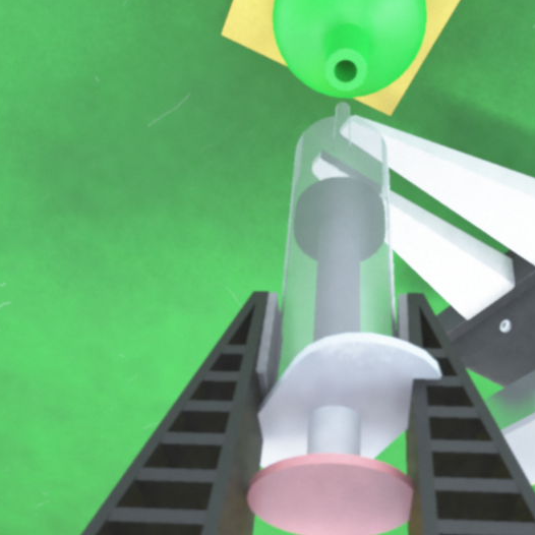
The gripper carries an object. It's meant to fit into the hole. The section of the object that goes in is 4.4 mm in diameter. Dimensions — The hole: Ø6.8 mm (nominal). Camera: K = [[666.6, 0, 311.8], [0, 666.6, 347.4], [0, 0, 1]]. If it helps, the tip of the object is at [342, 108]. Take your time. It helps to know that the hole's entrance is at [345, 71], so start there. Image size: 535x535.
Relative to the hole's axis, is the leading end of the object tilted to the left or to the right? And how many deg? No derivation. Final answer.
left, 1 degree
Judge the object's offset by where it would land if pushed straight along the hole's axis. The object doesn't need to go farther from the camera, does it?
Yes, it does.
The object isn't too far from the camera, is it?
No, it isn't.
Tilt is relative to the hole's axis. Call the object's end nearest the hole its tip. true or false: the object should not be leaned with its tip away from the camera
false
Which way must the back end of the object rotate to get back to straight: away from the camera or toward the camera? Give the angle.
Toward the camera, 4°
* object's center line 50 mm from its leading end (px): [339, 244]
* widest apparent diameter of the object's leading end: 14 px
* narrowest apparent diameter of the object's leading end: 12 px
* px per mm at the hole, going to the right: 3.5
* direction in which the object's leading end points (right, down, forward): [0.04, -0.78, 0.62]
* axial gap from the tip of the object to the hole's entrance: 29.4 mm
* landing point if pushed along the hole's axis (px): [346, 56]
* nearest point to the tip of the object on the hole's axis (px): [341, 123]
